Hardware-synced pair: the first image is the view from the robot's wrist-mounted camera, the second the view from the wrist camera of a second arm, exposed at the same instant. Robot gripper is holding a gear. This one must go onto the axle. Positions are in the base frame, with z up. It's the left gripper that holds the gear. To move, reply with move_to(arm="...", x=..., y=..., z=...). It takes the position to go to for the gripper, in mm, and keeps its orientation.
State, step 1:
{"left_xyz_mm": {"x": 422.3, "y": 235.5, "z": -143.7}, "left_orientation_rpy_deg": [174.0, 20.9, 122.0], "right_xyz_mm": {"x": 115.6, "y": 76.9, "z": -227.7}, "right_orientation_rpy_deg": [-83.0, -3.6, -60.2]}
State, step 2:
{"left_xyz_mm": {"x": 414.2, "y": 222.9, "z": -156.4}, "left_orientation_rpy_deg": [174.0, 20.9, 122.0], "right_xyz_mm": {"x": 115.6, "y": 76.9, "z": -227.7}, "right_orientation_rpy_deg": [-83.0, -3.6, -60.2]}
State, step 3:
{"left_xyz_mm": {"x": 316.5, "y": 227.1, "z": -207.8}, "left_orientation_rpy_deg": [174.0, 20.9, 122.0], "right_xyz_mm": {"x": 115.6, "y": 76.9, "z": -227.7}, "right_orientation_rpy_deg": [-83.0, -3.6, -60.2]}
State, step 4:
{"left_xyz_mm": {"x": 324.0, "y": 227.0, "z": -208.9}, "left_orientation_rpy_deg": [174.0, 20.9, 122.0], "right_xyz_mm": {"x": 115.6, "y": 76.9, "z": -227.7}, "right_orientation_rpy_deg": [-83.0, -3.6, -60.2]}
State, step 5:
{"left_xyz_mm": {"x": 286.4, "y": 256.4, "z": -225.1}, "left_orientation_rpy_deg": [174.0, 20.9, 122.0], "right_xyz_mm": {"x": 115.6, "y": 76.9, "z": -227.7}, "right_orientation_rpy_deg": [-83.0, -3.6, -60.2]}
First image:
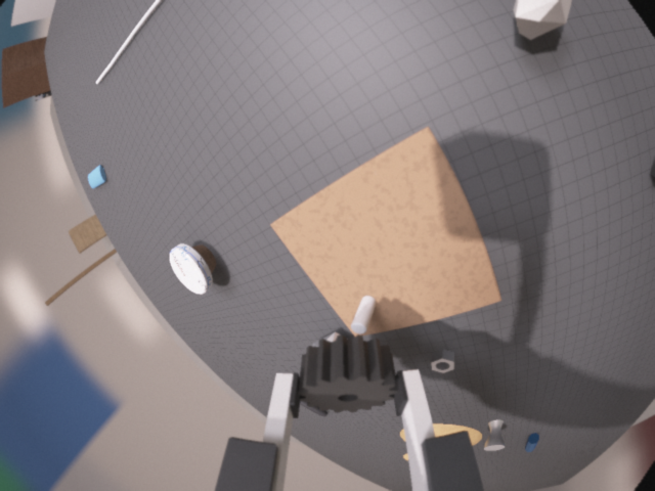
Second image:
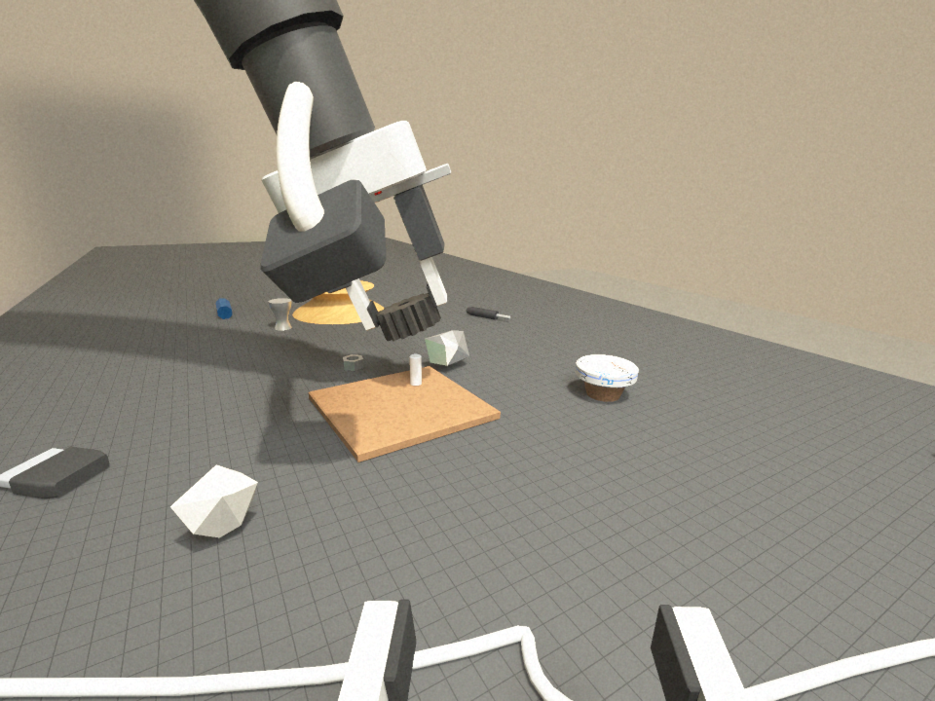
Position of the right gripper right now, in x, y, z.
{"x": 115.6, "y": 76.9, "z": -227.7}

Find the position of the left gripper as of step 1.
{"x": 422.3, "y": 235.5, "z": -143.7}
